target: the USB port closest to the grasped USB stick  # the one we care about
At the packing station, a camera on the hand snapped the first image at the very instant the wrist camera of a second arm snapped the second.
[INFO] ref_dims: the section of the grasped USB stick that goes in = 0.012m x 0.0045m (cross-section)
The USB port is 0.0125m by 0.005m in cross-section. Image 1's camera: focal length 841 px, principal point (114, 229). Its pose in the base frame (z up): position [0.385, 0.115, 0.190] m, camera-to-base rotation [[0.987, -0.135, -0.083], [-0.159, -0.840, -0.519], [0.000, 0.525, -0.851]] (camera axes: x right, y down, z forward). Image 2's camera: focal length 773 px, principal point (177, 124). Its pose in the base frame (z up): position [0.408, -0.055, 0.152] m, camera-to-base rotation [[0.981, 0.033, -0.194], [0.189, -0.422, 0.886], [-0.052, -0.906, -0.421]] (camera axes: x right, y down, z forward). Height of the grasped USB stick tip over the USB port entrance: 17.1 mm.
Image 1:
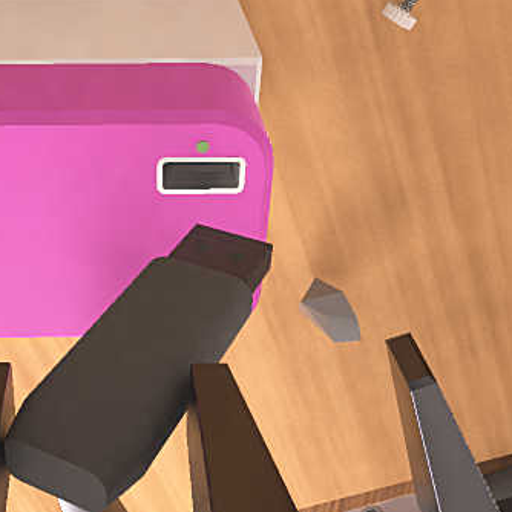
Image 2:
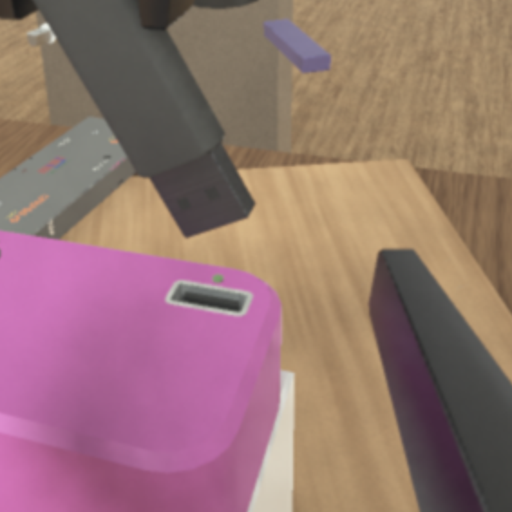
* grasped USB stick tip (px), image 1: (233, 245)
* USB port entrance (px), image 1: (201, 175)
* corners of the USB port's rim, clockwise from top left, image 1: (162, 162), (240, 161), (238, 188), (162, 189)
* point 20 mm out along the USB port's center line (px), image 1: (213, 241)
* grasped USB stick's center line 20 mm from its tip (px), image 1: (175, 318)
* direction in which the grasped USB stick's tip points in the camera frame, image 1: [0.48, -0.46, 0.75]
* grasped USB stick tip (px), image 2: (220, 221)
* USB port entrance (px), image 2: (209, 297)
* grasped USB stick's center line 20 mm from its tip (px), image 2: (157, 112)
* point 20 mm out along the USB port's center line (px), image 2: (204, 195)
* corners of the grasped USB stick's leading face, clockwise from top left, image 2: (194, 225), (257, 203), (249, 218), (184, 239)
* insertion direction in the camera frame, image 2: [0.05, 0.91, 0.42]
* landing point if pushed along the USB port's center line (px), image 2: (223, 310)
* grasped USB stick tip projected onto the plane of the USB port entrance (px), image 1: (220, 189)

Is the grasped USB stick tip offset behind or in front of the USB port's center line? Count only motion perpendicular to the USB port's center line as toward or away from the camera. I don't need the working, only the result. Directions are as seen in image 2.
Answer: in front

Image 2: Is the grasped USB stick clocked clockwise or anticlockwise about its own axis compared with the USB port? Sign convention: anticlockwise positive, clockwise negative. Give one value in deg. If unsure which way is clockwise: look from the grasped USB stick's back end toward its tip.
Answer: -1

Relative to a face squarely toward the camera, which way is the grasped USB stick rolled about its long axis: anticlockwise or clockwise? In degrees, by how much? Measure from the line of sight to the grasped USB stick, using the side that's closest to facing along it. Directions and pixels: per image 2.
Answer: 31° clockwise

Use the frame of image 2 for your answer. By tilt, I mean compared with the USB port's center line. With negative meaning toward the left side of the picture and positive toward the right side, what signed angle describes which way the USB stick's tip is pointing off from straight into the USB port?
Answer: +27°

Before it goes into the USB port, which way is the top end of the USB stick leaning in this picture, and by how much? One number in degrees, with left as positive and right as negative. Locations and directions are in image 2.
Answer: 27°

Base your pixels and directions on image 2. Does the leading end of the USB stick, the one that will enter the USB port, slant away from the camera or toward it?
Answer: toward

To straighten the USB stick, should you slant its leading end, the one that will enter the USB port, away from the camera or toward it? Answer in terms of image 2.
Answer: away

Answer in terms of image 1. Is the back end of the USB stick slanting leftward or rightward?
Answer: It slants leftward.

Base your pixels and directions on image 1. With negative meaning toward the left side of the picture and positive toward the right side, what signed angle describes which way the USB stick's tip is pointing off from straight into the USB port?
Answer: +27°
